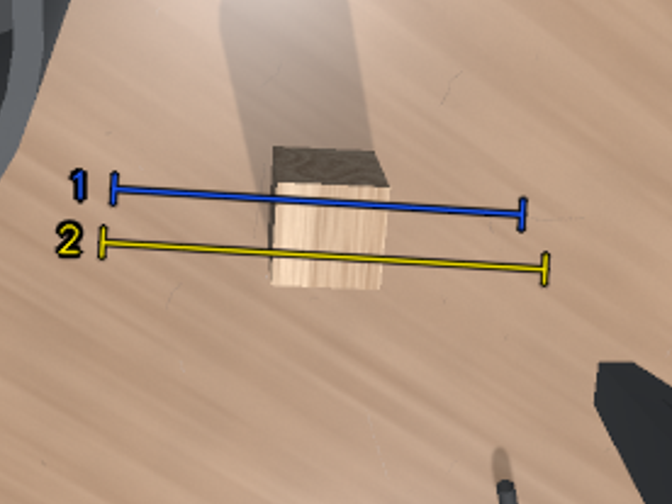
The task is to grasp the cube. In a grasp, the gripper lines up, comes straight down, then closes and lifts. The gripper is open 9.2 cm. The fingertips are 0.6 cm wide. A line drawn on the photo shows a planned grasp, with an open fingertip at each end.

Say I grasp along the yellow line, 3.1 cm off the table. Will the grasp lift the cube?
No
